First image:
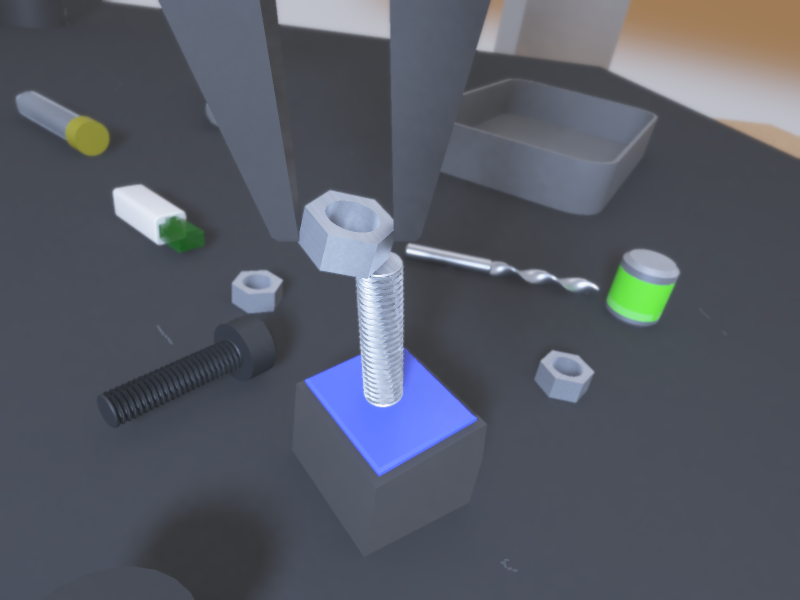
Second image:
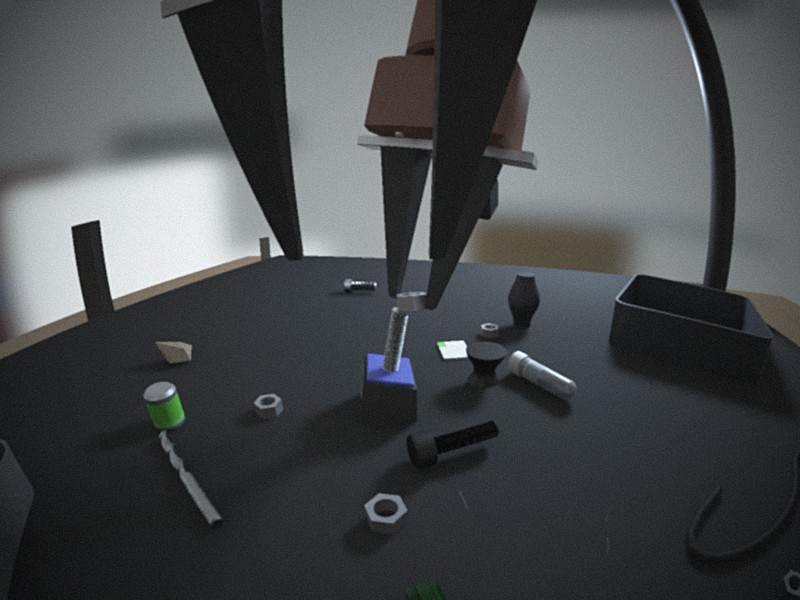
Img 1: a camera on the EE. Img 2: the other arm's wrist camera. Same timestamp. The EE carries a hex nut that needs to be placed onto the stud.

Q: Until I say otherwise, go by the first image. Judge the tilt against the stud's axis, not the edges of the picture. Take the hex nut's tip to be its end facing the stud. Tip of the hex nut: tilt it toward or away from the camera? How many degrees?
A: Toward, 3°
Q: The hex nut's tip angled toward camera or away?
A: away
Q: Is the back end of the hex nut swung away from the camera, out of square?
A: No
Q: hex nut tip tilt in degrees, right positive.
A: -16
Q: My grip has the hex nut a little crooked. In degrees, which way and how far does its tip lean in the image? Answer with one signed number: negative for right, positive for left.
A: 16°
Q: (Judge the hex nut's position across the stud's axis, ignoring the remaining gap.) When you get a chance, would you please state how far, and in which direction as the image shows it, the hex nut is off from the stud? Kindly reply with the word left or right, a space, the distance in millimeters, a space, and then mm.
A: left 7.1 mm
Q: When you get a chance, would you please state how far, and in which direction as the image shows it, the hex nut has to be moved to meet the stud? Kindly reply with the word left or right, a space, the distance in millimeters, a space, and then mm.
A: right 7.1 mm
